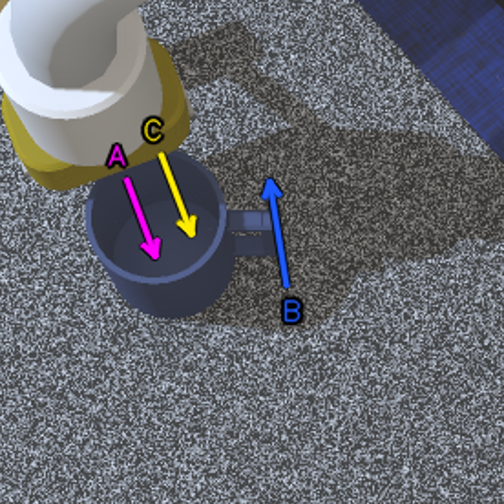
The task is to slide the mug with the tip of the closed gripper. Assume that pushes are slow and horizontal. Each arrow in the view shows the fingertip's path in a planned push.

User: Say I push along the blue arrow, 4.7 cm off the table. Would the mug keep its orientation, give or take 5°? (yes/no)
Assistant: no
